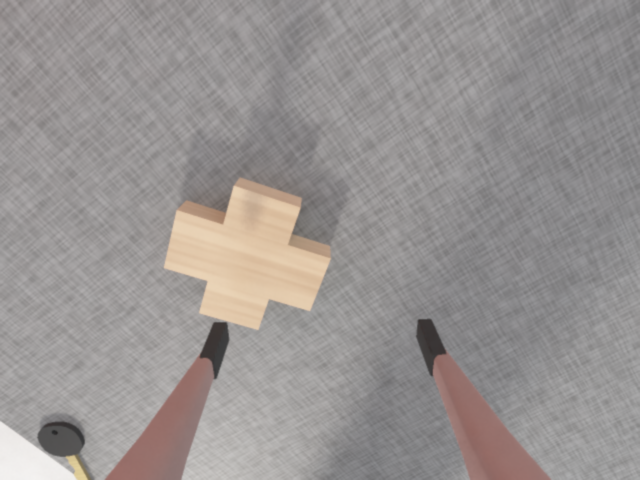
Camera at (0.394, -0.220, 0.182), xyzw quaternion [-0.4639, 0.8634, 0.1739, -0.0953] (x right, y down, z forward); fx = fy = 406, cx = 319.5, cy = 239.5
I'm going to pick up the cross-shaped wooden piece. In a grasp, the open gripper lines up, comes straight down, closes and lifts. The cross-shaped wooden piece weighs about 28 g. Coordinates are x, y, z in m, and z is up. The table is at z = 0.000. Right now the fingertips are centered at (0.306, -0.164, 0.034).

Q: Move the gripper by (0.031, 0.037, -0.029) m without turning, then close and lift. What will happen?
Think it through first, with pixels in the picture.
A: Open fingertips: (143, 288) and (308, 285)
Their height above the table: 0.006 m
Way in: a finger hits the cross-shaped wooden piece at (318, 285).
Answer: A finger hits the cross-shaped wooden piece on the way in.

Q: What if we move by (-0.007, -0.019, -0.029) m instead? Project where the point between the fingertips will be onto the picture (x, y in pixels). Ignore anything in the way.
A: (361, 288)

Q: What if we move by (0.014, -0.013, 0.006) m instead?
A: (331, 298)
